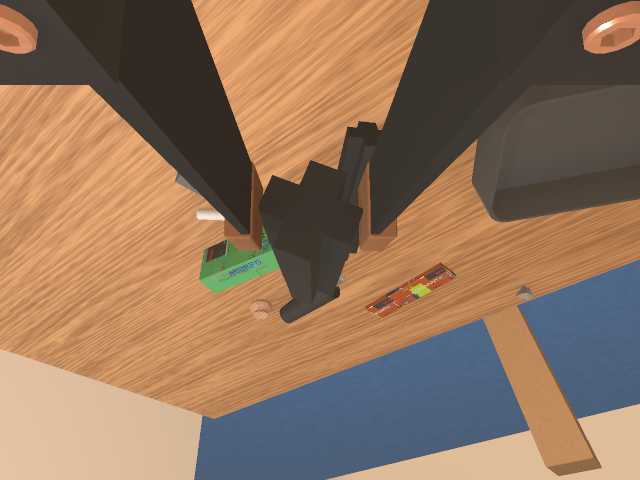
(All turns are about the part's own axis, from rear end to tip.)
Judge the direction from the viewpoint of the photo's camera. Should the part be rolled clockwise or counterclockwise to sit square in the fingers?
counterclockwise
